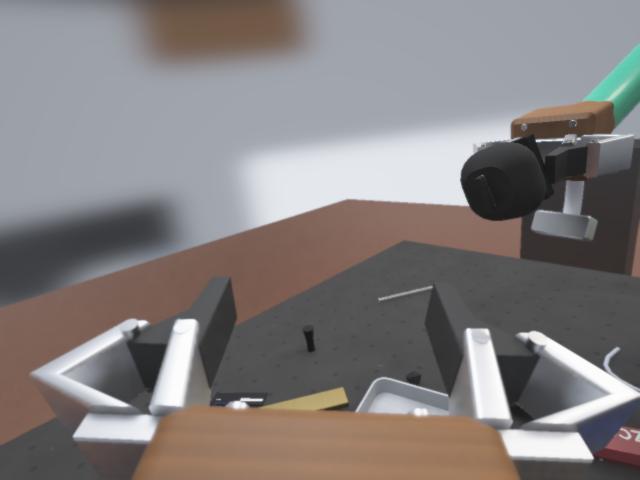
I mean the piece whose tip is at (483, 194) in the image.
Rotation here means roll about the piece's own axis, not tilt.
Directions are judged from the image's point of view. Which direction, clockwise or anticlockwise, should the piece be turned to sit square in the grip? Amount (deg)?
19 degrees clockwise
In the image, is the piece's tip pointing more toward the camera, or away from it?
Toward
